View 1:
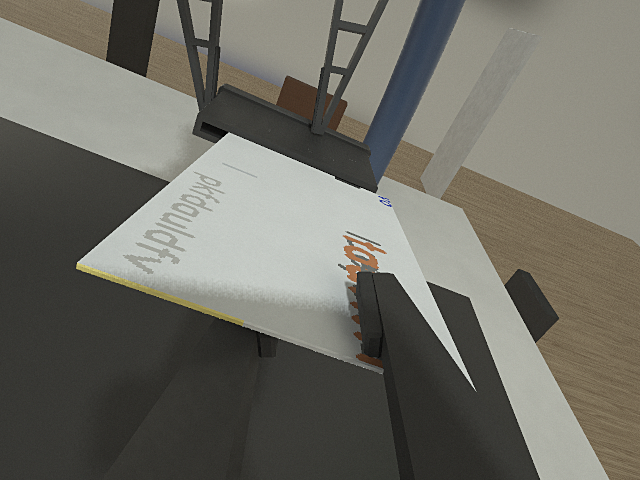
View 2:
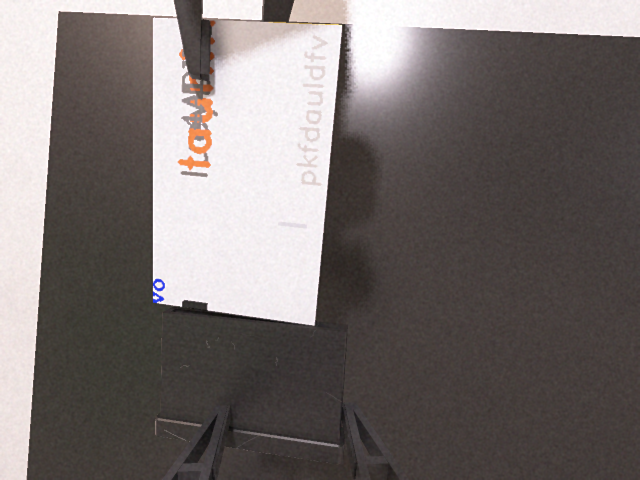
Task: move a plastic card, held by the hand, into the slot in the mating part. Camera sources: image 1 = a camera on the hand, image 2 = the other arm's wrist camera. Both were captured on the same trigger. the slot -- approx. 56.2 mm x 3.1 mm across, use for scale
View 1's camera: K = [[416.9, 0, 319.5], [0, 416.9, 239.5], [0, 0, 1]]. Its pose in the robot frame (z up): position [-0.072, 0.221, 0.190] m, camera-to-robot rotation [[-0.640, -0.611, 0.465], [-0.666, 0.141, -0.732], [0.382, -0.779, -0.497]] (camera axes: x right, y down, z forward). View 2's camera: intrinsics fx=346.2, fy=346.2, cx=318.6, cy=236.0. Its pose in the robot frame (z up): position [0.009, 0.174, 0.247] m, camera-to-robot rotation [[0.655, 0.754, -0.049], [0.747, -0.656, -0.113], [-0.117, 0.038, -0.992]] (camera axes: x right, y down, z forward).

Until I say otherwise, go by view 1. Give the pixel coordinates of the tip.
[310, 168]

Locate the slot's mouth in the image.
[288, 161]

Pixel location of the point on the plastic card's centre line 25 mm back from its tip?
[308, 192]

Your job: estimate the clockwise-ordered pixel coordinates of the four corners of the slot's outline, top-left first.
[202, 121], [370, 190], [366, 198], [199, 130]

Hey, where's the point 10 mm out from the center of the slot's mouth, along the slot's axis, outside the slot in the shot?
[286, 173]

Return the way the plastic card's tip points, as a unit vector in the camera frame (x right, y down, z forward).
[0.00, -0.41, 0.91]

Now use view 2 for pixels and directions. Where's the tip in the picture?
[231, 313]

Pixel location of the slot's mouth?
[254, 318]

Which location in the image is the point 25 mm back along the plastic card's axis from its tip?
[235, 237]

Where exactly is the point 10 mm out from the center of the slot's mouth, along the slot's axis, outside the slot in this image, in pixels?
[255, 288]

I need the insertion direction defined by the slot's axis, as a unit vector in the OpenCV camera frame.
[-0.06, 0.99, 0.09]

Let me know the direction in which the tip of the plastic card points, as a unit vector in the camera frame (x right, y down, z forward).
[-0.09, 0.98, 0.18]

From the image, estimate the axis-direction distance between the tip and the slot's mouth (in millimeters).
1

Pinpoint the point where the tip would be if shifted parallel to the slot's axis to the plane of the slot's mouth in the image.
[231, 317]

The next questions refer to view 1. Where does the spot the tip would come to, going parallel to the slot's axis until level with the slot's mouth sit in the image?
[310, 166]

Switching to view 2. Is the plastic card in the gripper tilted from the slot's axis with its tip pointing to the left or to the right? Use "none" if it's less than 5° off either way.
none

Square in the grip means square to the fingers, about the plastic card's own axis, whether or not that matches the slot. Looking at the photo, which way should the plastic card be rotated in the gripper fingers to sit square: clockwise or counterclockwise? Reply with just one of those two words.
counterclockwise

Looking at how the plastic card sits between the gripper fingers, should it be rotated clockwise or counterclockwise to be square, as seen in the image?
Counterclockwise

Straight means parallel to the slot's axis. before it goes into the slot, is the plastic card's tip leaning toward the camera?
no
